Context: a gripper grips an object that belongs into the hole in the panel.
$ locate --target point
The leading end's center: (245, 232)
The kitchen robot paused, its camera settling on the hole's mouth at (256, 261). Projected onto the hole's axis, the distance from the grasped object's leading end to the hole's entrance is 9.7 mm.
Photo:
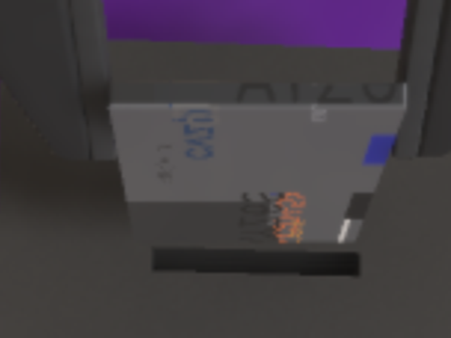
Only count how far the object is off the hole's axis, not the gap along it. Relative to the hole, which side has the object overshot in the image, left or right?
Left
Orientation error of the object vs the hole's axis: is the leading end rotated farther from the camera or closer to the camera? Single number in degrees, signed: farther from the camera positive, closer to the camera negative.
0
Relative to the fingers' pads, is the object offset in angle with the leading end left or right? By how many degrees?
Left, 1°
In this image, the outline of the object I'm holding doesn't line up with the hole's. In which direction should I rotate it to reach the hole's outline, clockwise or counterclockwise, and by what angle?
Clockwise, 2°.
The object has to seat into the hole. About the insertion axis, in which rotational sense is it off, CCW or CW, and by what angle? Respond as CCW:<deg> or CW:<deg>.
CCW:2
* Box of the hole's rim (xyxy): [150, 246, 360, 276]
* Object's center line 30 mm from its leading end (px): (257, 105)
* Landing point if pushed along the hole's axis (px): (243, 261)
